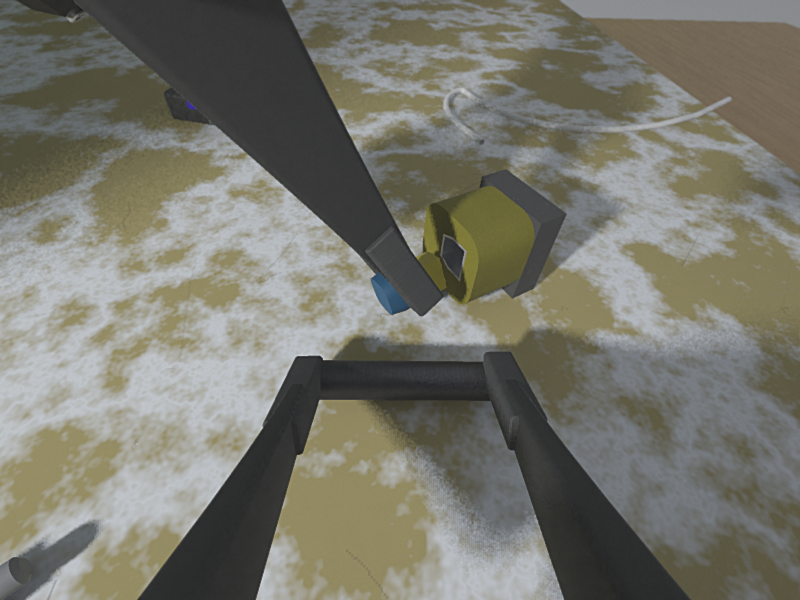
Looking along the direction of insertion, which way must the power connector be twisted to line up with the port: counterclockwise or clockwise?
clockwise
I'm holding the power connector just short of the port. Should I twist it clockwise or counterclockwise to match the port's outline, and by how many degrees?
Clockwise, 19 degrees.
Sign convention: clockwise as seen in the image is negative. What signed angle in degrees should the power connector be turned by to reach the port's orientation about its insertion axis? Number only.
-19
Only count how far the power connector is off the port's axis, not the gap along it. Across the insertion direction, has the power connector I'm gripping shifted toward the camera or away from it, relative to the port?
It has shifted away from the camera.
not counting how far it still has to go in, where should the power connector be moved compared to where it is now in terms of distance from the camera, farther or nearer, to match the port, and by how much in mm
nearer, 4.5 mm
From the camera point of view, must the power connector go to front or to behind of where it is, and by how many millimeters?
To front, 4.5 mm
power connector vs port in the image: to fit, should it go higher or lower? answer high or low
high
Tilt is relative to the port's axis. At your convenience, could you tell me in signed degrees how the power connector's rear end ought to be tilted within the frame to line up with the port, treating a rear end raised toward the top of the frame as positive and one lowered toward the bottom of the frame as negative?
+7°
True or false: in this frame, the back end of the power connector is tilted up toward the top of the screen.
False
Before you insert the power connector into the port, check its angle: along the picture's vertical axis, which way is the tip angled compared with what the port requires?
Up
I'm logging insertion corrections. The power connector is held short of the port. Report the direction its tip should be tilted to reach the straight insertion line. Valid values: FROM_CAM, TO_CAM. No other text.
FROM_CAM
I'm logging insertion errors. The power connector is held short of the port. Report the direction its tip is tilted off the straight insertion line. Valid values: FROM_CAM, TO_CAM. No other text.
TO_CAM
